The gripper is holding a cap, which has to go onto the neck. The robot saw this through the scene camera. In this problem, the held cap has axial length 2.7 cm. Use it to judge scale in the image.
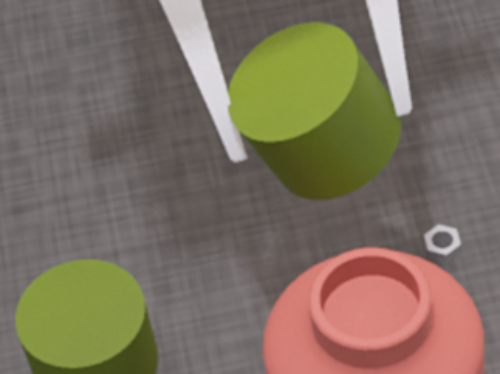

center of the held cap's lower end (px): [337, 142]
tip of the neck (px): [369, 296]
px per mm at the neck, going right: 4.0
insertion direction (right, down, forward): [0.03, 0.58, 0.81]
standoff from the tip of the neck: 14 mm
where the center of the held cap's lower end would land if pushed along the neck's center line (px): [341, 176]
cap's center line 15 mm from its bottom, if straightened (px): [334, 104]
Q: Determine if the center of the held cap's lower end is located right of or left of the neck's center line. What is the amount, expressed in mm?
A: 5 mm left
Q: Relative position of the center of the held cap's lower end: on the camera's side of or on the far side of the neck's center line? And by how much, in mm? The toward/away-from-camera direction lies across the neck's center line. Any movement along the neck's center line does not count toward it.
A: 38 mm to the far side
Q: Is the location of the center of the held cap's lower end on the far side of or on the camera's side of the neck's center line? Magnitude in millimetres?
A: 38 mm to the far side
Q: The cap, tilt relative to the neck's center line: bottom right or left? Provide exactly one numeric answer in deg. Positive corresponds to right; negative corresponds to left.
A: 21.6
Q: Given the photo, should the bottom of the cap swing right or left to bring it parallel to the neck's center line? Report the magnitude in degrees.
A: 21.6° left
